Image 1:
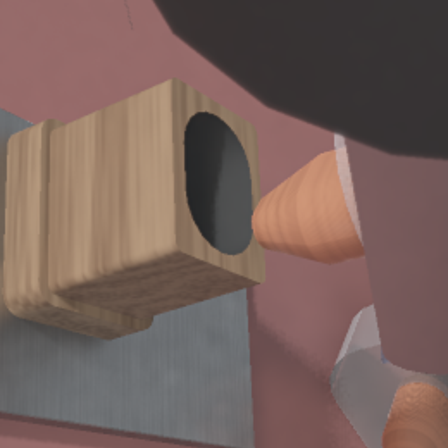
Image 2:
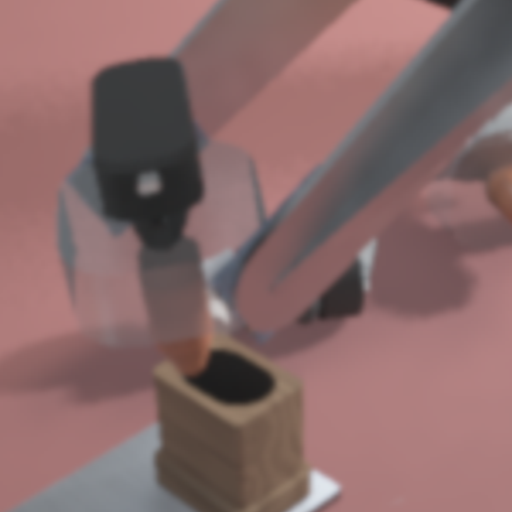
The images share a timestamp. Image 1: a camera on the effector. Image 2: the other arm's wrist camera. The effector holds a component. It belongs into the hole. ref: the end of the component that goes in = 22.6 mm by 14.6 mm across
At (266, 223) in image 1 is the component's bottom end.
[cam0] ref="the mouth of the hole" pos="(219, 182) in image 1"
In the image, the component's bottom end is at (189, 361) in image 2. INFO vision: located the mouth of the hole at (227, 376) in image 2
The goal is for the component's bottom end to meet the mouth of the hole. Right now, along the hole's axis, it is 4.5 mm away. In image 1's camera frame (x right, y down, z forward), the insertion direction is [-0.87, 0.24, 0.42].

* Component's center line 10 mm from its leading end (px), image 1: (317, 210)
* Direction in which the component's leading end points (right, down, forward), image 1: [-0.92, 0.19, 0.34]
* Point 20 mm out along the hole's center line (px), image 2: (224, 308)
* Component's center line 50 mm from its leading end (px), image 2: (155, 186)
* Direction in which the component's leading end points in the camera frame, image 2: [0.11, 0.79, 0.60]
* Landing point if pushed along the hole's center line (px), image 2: (190, 376)
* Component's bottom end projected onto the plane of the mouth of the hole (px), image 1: (244, 230)
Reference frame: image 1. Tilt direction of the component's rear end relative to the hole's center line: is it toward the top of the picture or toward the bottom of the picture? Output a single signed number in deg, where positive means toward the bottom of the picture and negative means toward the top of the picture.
+4
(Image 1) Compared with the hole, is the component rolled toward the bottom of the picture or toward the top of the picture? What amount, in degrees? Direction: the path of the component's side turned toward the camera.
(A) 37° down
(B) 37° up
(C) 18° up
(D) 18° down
B
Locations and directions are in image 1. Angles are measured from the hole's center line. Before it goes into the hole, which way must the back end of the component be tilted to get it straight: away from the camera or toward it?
The back end must be tilted 5° toward the camera.
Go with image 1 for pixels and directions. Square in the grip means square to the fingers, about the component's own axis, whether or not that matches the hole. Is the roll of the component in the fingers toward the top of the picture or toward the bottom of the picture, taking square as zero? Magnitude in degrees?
Up, 31°
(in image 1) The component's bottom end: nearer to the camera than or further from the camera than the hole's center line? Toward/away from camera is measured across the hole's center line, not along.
Further
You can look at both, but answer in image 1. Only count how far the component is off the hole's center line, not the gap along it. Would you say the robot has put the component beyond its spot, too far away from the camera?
Yes
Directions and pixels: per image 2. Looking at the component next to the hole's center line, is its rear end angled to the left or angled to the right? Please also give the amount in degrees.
Left, 6°
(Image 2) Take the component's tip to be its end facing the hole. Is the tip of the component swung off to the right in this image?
Yes.
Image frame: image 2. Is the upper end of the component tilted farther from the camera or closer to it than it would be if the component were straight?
closer
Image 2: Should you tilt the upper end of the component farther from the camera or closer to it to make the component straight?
farther
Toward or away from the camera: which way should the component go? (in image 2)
Toward the camera
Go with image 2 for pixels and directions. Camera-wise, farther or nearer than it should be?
Farther
